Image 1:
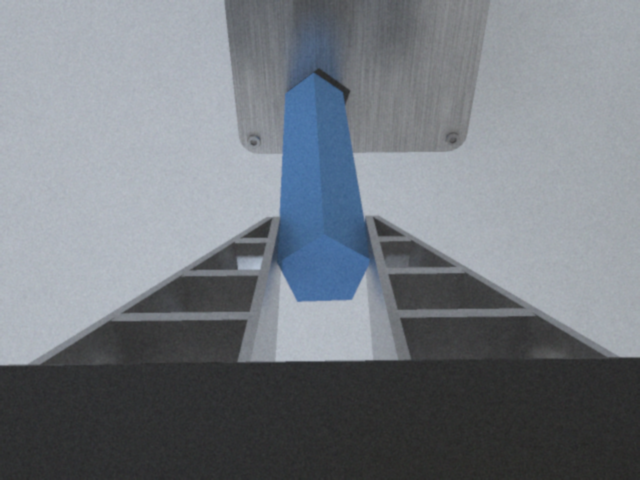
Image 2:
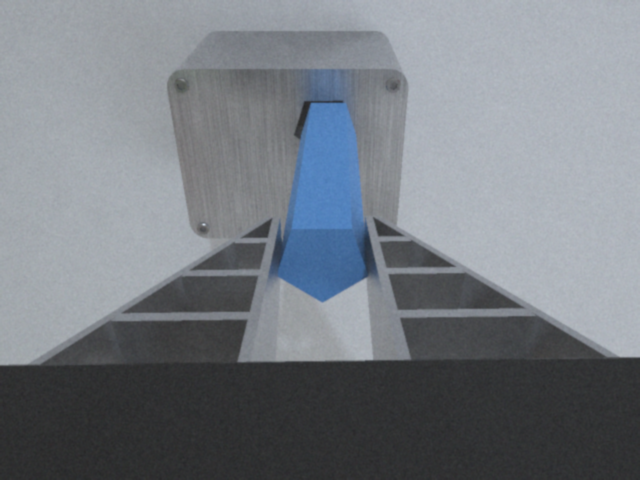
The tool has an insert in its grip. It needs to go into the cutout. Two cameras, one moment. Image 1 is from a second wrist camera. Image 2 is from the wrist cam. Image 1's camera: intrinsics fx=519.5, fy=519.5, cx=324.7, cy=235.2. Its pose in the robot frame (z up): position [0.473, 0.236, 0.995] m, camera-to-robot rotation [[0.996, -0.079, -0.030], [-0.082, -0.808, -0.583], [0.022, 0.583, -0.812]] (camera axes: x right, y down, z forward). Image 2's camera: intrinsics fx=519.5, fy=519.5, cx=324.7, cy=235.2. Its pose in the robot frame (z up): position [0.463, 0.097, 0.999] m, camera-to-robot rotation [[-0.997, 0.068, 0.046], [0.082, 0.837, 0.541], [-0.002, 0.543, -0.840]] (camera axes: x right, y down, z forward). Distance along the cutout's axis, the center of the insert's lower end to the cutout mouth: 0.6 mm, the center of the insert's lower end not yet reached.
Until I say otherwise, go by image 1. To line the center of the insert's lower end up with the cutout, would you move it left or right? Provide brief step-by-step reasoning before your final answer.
Tip at (314, 101), cutout at (319, 100)
Gap along the axis ≈ 0.6 mm
Pushed straight in, it lands at (314, 101)
Its miss has a component of 5.0 px left
Scale that way ≈ 2.8 px/mm
Offset = 5.0 / 2.8 = 1.8 mm
So: right
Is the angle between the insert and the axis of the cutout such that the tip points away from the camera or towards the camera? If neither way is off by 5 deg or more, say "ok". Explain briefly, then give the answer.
Tip at (314, 101)
50 mm back along its center line: (318, 175)
If it were straight, that would be at (315, 169)
The difference has a component of 6.5 px away from the camera
At about 3.17 px/mm, that's 6.5 / 3.17 = 2.1 mm
Its tail end leans asin(2.1 / 50) = 2° that way, so its tip points towards the camera
So: ok
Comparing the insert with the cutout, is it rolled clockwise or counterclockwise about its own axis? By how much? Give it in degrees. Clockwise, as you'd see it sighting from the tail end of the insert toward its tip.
0 deg
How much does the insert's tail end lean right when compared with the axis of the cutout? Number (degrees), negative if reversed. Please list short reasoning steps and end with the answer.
Tip at (314, 101)
50 mm back along its center line: (318, 175)
If it were straight, that would be at (315, 169)
The difference has a component of 3.4 px right
At about 3.59 px/mm, that's 3.4 / 3.59 = 0.9 mm
Its tail end leans asin(0.9 / 50) = 1° that way, so its tip points left
So: 1
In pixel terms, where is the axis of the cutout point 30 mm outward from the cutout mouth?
(320, 136)
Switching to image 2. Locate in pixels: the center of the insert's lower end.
(328, 126)
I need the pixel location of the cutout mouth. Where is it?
(323, 126)
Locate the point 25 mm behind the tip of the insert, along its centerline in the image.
(327, 151)
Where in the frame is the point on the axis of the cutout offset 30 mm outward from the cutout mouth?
(323, 160)
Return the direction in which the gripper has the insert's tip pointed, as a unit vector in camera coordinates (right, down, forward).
[0.02, -0.51, 0.86]
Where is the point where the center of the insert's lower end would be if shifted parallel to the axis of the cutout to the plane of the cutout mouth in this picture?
(328, 125)
